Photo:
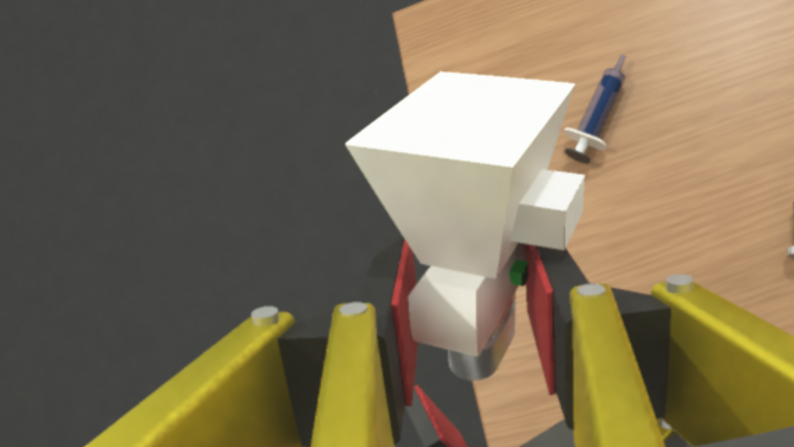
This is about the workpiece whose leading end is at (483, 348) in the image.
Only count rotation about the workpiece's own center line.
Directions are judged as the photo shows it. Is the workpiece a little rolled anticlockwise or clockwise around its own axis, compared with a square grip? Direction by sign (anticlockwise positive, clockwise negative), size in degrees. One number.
-25
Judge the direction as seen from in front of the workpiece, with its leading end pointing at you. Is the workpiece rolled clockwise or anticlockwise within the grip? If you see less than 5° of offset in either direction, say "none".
Anticlockwise
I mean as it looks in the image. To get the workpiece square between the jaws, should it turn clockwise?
No
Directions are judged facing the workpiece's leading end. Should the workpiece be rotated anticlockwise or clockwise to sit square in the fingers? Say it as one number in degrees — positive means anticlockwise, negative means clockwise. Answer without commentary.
-25
